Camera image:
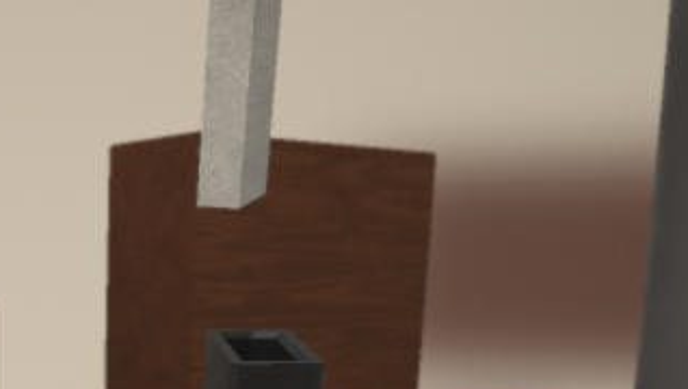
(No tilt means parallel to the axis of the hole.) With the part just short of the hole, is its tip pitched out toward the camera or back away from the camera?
Back away from the camera
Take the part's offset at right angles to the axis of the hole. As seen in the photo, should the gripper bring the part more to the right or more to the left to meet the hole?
It should bring it more to the right.
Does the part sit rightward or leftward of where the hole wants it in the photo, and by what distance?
Leftward, 4.5 mm
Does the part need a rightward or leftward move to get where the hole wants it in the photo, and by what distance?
Rightward, 4.5 mm
